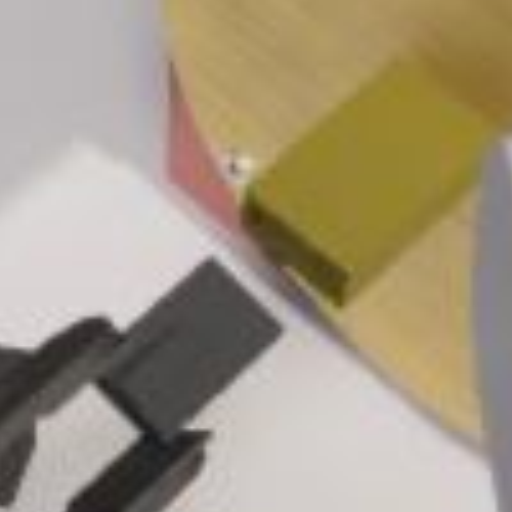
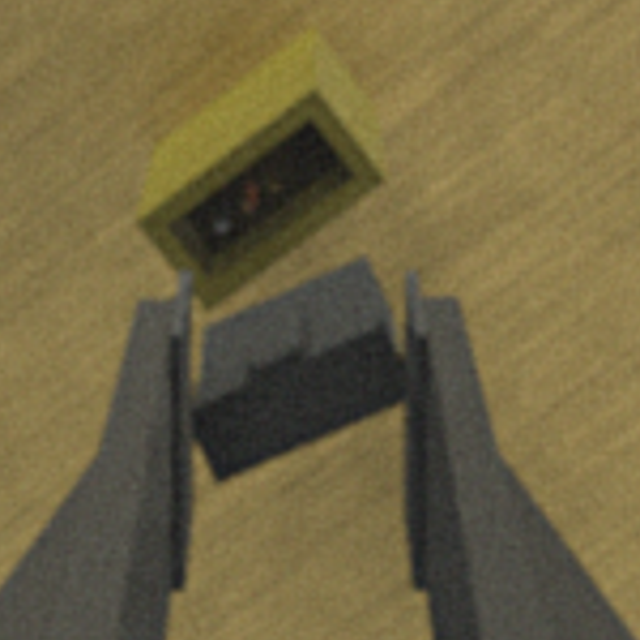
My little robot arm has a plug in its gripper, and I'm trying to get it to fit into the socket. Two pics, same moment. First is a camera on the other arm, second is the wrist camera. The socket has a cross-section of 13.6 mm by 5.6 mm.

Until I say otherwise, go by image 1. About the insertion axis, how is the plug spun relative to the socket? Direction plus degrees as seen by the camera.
CW 12.6°

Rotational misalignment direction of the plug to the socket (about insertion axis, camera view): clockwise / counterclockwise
clockwise

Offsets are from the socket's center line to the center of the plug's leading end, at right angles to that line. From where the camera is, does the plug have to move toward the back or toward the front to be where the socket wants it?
front

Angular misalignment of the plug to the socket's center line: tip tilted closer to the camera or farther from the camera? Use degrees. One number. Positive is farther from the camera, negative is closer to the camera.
0.0

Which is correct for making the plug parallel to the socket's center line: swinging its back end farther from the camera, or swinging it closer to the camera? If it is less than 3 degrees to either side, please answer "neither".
neither

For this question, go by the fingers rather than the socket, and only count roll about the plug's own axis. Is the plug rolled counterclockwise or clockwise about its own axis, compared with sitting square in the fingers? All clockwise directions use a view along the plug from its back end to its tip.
Counterclockwise

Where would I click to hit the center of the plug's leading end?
(245, 296)

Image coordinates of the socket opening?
(292, 249)

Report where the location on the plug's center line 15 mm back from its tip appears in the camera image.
(159, 373)

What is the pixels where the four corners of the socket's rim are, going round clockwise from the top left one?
(252, 203), (336, 272), (332, 296), (250, 228)

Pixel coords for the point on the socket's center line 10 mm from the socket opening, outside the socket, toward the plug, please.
(235, 301)

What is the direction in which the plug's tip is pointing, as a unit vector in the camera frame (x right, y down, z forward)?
[0.70, -0.62, 0.36]

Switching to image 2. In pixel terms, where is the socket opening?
(261, 201)

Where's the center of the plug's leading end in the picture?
(299, 319)

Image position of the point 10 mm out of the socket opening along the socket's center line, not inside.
(259, 232)

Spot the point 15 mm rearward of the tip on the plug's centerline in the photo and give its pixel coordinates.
(299, 378)

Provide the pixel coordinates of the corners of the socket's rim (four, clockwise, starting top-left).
(165, 226), (311, 117), (356, 176), (211, 284)

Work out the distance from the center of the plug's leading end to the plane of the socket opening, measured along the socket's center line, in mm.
5.2

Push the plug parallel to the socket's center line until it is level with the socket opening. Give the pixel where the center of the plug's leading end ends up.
(299, 301)

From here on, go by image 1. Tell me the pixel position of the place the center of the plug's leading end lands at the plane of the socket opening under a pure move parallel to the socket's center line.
(274, 271)

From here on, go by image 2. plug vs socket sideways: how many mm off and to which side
2.8 mm, right

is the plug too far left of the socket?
no
